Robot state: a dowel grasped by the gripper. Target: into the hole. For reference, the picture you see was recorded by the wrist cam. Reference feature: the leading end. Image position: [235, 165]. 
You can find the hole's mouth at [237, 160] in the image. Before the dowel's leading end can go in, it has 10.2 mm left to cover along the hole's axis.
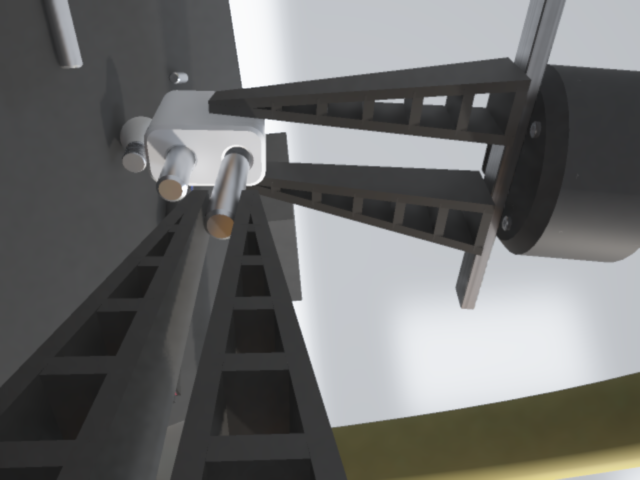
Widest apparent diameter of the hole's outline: 28 px
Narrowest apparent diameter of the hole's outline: 25 px
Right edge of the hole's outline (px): [251, 161]
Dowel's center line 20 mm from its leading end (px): [228, 193]
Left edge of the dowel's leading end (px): [224, 163]
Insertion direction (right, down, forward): [-0.09, -0.55, 0.83]
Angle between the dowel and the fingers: 0.0°
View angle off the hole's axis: 24.6°
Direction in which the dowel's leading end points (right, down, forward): [-0.05, -0.52, 0.85]
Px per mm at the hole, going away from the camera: 2.8
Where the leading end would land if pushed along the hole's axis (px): [236, 152]
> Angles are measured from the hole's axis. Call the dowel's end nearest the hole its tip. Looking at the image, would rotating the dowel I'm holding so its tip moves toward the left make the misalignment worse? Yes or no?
No
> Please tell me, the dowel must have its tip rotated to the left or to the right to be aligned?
To the left.
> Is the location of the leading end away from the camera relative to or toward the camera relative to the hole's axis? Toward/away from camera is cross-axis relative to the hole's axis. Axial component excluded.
Toward
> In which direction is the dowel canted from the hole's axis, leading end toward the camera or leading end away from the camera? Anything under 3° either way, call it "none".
none
